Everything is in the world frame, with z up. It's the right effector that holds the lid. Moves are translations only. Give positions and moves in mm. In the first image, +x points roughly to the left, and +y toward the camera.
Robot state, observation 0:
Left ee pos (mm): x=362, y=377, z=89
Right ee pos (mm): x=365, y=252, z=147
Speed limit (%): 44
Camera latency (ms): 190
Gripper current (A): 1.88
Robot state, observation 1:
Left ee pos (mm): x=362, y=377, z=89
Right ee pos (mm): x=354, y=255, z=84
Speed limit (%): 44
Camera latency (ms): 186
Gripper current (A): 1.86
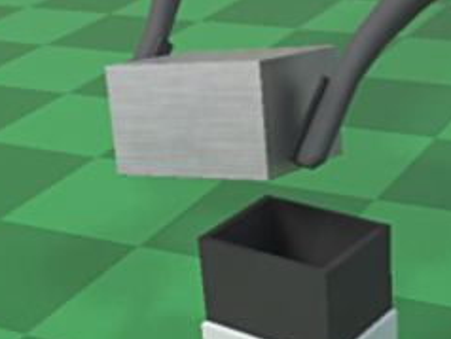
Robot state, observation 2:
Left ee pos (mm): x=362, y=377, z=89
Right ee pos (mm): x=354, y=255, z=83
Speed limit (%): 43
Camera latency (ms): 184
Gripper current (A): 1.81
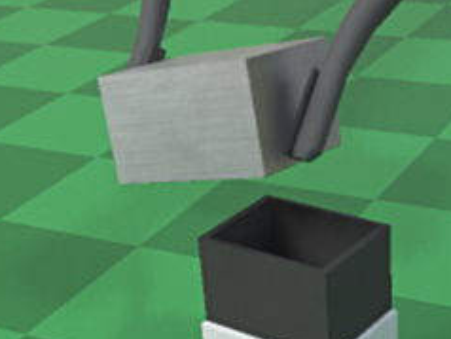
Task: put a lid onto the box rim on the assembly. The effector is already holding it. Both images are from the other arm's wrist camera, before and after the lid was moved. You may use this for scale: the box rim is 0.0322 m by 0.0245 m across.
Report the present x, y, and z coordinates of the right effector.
x=354, y=255, z=83

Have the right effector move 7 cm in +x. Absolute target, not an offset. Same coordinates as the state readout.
x=424, y=255, z=83
